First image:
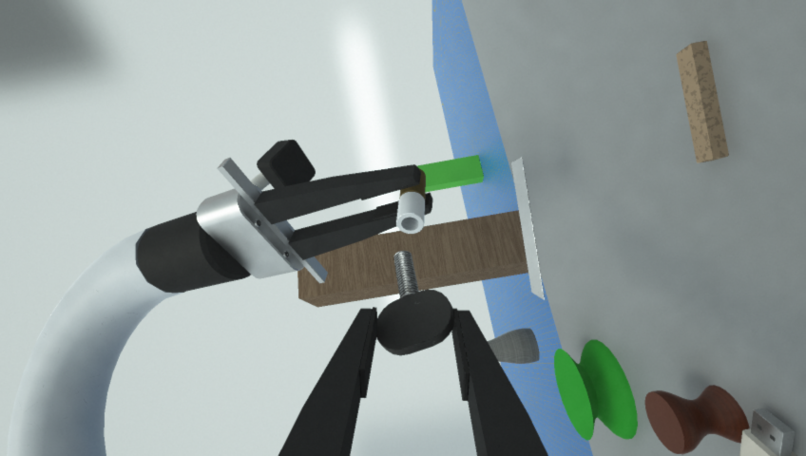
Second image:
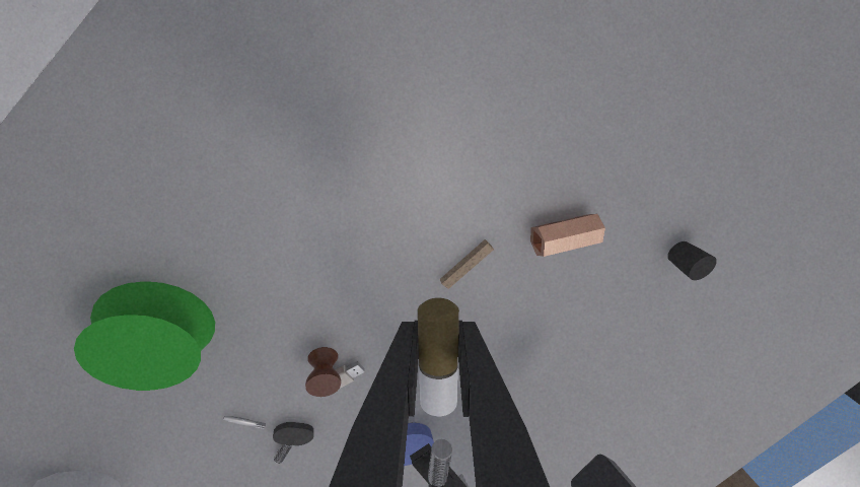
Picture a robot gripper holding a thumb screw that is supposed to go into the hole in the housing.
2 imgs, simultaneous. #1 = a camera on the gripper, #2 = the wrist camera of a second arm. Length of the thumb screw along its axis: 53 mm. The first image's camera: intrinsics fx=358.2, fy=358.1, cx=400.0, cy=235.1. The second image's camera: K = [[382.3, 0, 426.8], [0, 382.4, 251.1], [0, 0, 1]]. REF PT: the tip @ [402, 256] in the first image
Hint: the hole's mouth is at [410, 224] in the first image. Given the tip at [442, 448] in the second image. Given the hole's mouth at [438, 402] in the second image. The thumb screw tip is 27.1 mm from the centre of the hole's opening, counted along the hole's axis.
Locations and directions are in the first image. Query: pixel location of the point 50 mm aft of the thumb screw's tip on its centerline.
[417, 340]
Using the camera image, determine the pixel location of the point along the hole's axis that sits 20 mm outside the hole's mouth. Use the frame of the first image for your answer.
[408, 248]
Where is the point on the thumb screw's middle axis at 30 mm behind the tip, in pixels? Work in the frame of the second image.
[437, 479]
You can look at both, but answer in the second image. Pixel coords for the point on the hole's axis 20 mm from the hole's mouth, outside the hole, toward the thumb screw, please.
[438, 434]
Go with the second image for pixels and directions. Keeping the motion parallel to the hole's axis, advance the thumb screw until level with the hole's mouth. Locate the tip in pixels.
[442, 405]
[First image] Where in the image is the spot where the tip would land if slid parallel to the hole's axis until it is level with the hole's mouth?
[405, 223]
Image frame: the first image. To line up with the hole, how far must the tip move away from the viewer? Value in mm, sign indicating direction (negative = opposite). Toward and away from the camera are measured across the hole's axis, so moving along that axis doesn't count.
0.5
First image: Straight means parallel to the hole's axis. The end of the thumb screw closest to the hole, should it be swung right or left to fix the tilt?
It should be swung right.
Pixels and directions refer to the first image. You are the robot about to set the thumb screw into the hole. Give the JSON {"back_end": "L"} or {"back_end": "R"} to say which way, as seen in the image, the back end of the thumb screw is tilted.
{"back_end": "R"}
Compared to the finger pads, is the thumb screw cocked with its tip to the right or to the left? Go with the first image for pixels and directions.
left
